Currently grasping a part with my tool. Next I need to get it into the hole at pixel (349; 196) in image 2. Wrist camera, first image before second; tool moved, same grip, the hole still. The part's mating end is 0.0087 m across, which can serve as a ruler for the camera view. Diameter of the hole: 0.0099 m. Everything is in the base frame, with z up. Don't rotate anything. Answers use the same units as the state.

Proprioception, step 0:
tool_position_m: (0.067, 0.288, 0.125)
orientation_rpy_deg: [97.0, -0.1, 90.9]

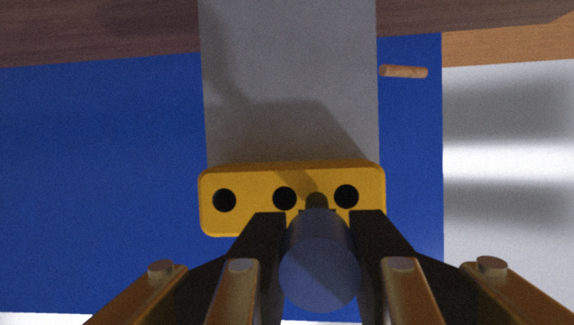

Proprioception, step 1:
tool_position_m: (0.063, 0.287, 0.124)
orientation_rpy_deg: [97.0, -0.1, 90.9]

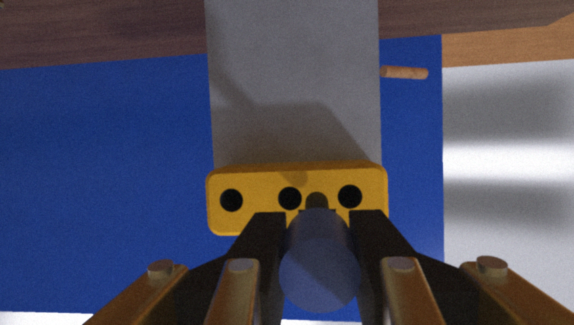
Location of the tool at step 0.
(0.067, 0.288, 0.125)

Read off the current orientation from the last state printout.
[97.0, -0.1, 90.9]

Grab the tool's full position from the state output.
(0.063, 0.287, 0.124)
